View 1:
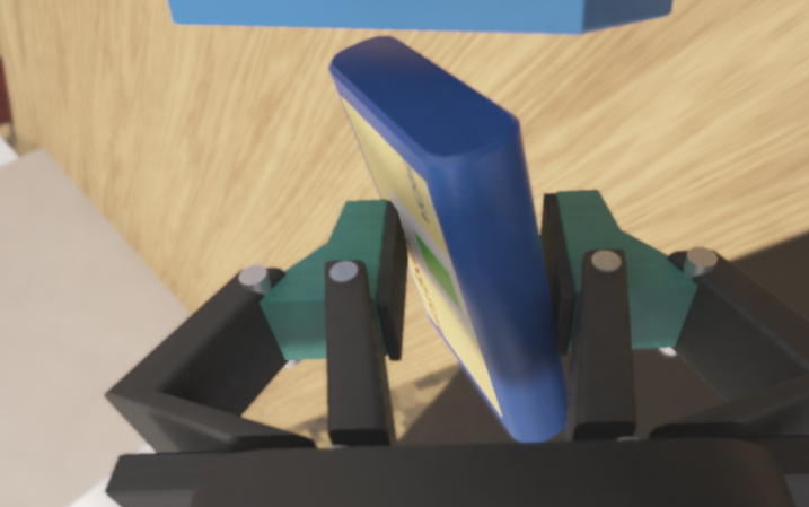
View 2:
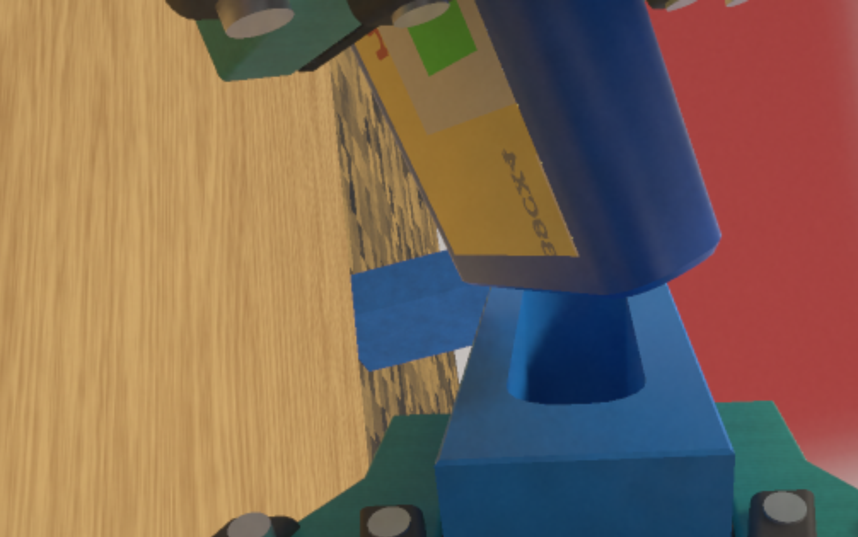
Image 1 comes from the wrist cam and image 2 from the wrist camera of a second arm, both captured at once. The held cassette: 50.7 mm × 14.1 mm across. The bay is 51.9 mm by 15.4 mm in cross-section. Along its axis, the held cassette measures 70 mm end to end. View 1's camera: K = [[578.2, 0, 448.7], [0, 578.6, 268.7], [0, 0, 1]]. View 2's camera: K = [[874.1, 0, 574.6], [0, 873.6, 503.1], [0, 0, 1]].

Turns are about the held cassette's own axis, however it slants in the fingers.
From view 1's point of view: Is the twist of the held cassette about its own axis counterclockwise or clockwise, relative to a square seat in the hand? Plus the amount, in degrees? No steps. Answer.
counterclockwise, 27 degrees
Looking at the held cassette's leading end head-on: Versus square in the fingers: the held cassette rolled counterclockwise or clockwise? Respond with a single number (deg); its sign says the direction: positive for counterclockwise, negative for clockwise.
27
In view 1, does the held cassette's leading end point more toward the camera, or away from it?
toward
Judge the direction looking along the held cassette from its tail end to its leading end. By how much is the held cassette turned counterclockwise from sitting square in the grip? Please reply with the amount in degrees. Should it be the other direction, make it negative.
-27
